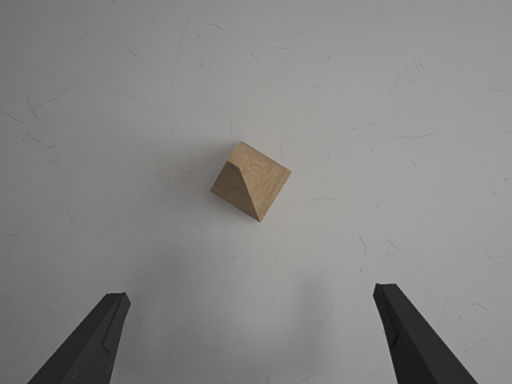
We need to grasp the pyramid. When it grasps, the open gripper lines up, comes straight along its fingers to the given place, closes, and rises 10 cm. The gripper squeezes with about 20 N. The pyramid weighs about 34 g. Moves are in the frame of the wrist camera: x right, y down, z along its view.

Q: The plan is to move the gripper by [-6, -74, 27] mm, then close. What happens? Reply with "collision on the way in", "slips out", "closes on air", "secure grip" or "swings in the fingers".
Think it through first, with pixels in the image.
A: Open fingertips: [140, 122] and [339, 111]
Their height above the table: 65 mm
Way in: clear.
The fingers overlap it by 34 mm from their tips.
Width at the pads: 12 mm
Once gripped, the pads press on it about 20° from head-on.
Weight: about 34 g
Center of mass: [248, 176]
The pads can hold that.
Answer: secure grip

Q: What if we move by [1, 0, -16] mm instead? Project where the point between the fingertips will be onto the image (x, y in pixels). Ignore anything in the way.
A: [251, 309]

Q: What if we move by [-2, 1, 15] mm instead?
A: [245, 285]

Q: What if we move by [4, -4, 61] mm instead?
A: [258, 252]
